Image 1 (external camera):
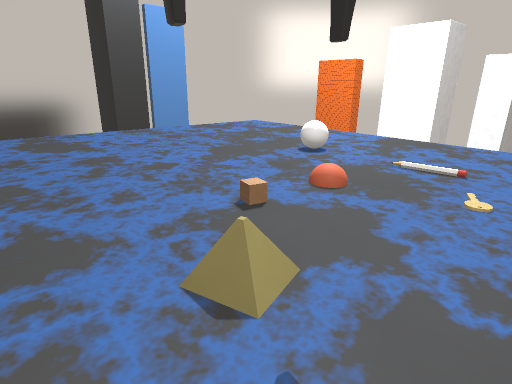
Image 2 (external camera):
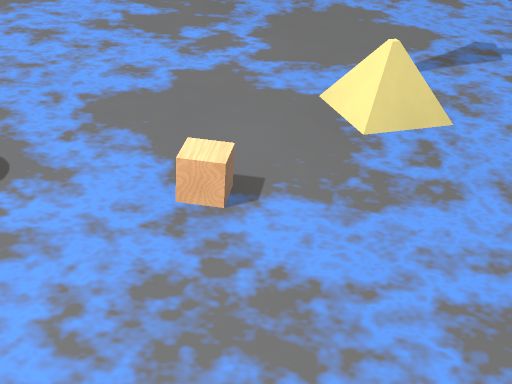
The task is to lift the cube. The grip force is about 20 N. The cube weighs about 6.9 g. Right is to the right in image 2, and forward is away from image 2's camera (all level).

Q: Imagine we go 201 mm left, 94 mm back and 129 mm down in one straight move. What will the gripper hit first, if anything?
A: Nothing
